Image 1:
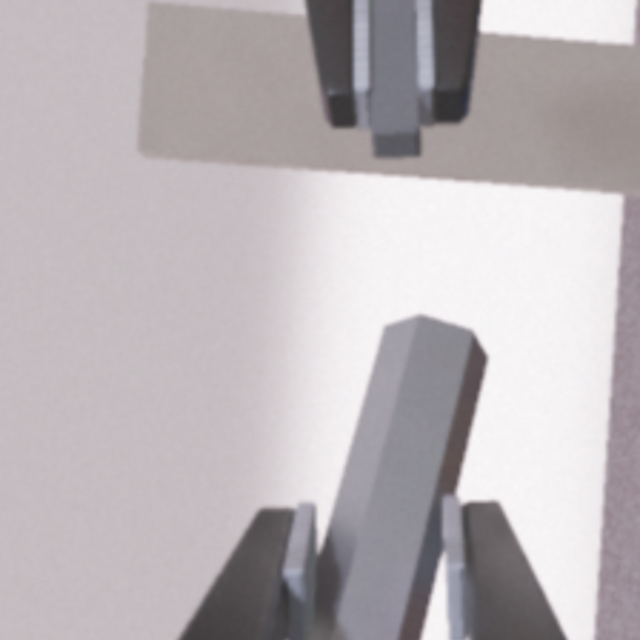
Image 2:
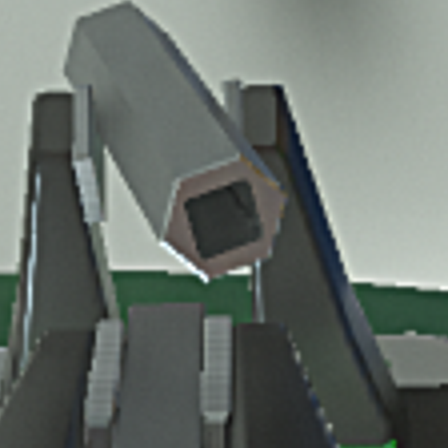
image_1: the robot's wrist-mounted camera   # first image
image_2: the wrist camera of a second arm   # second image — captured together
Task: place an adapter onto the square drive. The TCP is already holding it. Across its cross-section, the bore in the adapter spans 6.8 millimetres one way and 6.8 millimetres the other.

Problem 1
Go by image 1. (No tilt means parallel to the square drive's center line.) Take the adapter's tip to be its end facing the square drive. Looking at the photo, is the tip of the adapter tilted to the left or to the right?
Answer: To the right.

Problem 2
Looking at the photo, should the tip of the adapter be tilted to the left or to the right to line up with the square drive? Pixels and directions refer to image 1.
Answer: To the left.

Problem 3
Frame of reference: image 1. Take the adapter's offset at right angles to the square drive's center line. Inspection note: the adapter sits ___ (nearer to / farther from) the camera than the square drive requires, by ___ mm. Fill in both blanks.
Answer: Nearer to, 1 mm

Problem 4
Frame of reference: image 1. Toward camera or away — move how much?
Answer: 1 mm away from the camera.

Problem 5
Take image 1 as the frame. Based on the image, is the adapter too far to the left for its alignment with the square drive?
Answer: No

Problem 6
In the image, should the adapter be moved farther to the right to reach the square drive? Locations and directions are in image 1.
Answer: No

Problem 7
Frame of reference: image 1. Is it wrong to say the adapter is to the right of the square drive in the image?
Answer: No

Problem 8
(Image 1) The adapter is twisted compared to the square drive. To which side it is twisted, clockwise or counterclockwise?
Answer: Clockwise

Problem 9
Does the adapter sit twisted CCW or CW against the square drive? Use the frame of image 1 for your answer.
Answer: It sits twisted 14° CW.

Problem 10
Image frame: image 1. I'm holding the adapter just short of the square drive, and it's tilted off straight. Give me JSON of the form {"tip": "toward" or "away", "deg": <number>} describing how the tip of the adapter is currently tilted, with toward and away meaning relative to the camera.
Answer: {"tip": "toward", "deg": 4}

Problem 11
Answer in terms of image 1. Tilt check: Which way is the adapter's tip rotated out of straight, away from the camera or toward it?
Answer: The tip is rotated 4° toward the camera.
